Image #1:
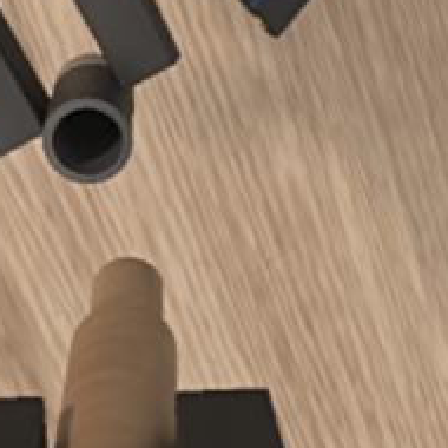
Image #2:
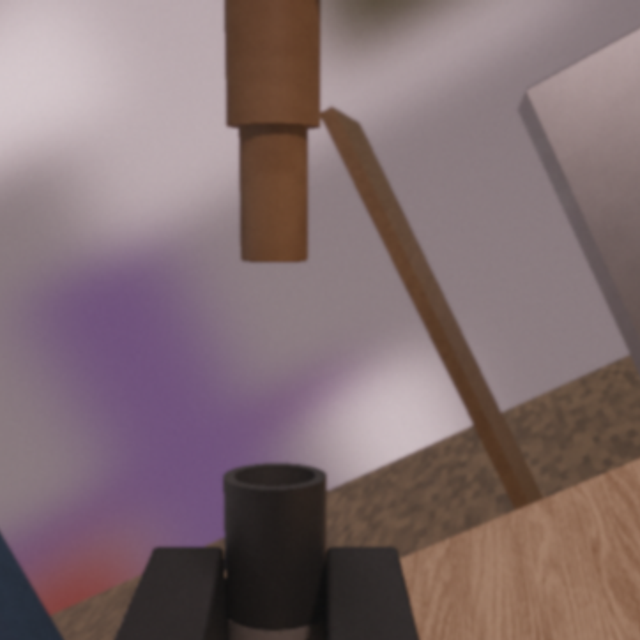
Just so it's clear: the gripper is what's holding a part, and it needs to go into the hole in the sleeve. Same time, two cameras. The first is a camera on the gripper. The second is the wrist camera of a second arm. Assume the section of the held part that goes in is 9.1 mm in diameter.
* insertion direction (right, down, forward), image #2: [0.00, 0.98, 0.20]
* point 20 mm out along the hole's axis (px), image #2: (273, 316)
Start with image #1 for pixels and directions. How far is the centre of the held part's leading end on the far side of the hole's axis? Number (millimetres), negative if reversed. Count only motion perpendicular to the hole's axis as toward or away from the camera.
10
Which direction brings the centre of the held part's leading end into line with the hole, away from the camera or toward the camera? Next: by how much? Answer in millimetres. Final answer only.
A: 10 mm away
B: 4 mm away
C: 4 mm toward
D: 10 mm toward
D
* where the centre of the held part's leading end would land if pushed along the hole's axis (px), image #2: (276, 453)
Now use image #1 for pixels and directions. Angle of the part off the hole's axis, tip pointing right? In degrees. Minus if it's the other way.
1
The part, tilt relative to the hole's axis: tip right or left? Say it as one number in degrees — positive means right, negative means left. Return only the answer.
1
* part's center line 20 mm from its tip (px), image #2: (273, 103)
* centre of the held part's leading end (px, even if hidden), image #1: (128, 288)
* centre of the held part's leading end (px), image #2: (274, 261)
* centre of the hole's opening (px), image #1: (87, 141)
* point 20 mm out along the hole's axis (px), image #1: (80, 194)
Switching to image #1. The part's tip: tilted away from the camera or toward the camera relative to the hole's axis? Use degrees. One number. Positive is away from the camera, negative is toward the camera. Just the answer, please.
1
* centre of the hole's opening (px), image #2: (275, 475)
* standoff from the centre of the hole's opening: 26 mm
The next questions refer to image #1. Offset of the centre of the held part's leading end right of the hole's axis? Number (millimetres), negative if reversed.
7
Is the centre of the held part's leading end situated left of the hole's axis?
no
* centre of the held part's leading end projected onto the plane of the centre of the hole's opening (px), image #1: (130, 207)
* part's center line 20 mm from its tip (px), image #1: (123, 364)
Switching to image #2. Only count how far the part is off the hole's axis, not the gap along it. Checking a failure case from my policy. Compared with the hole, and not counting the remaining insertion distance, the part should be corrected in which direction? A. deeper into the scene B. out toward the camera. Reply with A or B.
B
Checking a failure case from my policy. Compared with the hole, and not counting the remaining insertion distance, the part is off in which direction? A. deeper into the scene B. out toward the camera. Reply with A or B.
A
